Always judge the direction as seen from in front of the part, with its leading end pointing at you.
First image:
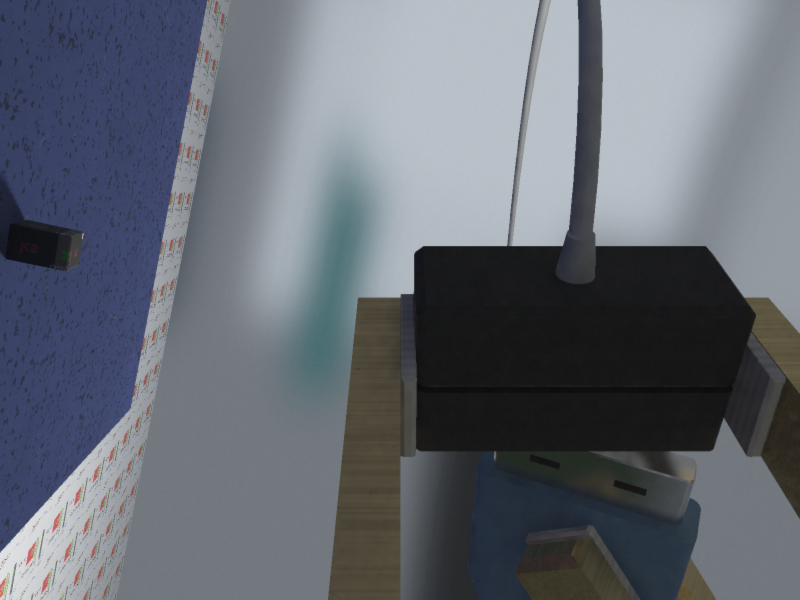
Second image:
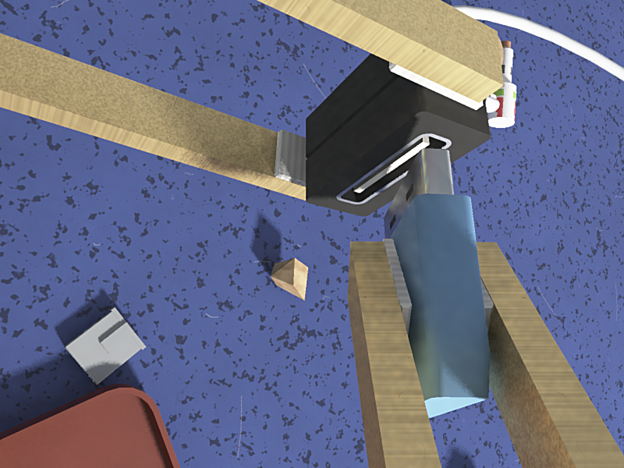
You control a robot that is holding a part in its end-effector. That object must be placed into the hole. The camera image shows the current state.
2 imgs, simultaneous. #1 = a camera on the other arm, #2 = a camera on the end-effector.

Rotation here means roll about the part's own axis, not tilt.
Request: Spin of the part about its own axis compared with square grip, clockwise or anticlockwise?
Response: anticlockwise
